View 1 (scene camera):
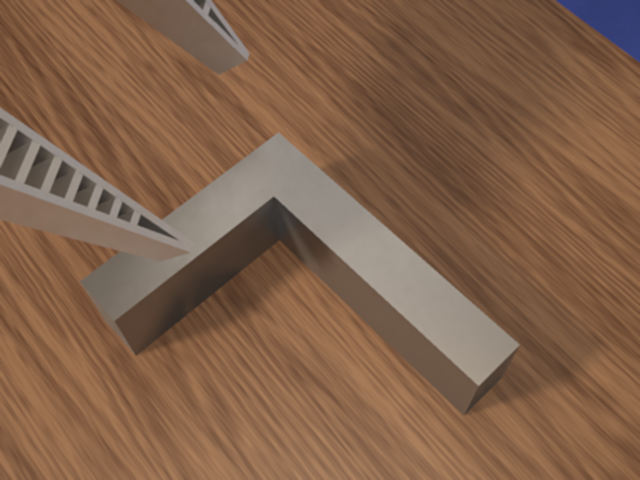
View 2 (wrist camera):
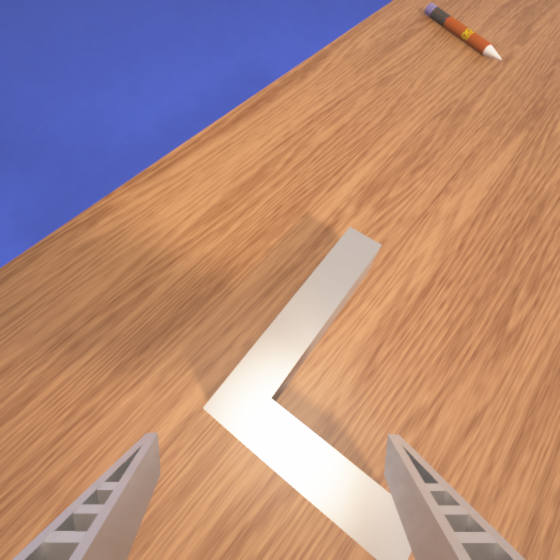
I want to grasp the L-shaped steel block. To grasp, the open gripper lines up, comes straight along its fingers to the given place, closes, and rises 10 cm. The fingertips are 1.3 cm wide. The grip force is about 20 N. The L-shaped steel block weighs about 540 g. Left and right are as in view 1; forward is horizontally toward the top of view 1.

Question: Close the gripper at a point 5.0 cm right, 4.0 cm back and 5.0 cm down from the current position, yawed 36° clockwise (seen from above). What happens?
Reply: A finger hits the table on the way in.
